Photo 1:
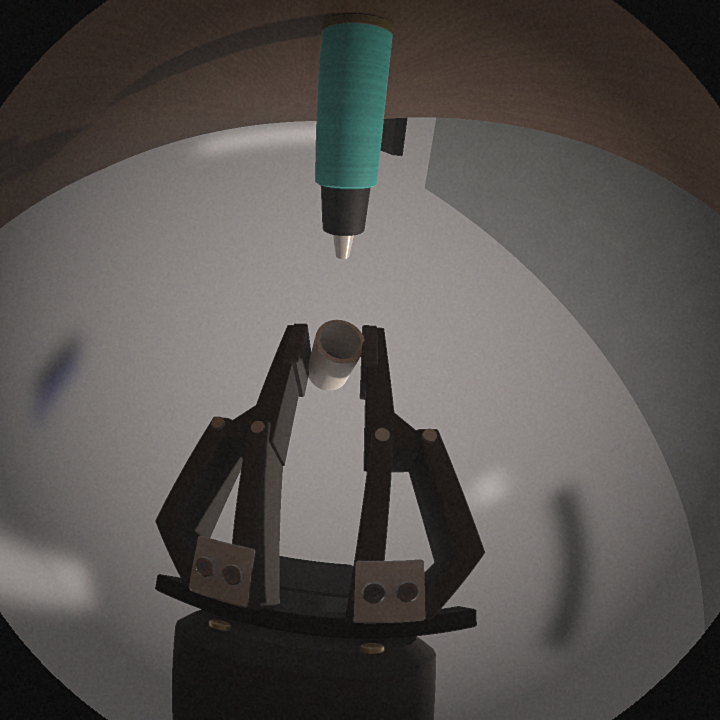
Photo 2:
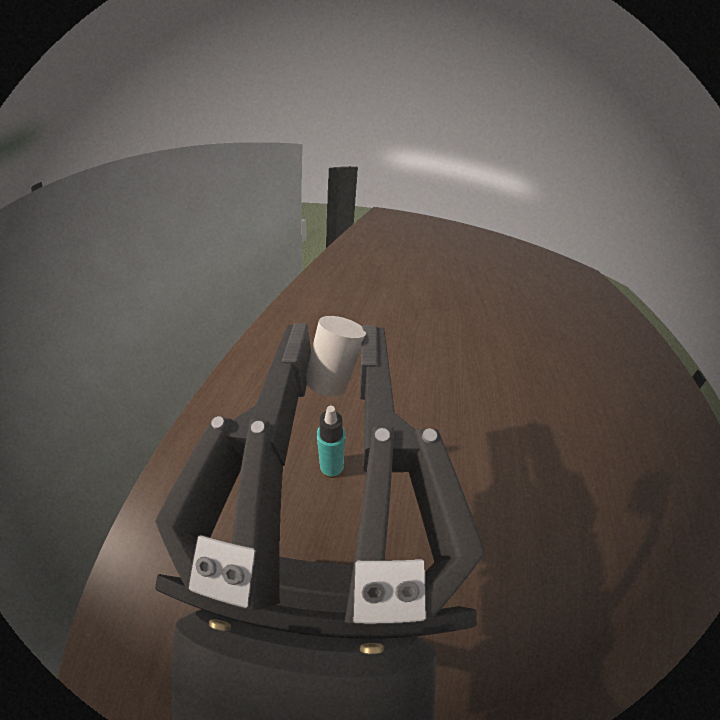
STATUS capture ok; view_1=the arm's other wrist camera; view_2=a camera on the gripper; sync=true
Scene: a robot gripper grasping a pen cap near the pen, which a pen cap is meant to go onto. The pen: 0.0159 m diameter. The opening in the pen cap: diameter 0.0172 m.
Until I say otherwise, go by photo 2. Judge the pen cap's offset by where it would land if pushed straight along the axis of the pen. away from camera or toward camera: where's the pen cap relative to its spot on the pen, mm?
toward camera, 9.5 mm
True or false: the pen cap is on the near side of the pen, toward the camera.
True
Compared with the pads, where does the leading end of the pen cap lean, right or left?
left
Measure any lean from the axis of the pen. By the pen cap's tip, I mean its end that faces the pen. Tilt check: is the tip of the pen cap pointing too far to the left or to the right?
left
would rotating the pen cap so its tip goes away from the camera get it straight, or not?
yes
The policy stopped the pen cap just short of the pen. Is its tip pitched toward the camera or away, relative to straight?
Its tip is pitched toward the camera.
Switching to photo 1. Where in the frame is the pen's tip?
[342, 256]
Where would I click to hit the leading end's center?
[340, 340]
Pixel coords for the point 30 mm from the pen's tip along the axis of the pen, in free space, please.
[340, 319]
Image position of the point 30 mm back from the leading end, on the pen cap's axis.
[328, 370]
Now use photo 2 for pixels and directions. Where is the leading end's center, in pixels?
[326, 382]
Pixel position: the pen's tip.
[330, 408]
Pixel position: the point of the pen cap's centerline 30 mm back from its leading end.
[342, 327]
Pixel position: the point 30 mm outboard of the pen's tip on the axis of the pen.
[330, 373]
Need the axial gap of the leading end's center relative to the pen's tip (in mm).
33.0 mm
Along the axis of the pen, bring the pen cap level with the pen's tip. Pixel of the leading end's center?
[327, 421]
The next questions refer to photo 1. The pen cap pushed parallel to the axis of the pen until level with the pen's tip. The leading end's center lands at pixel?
[343, 269]
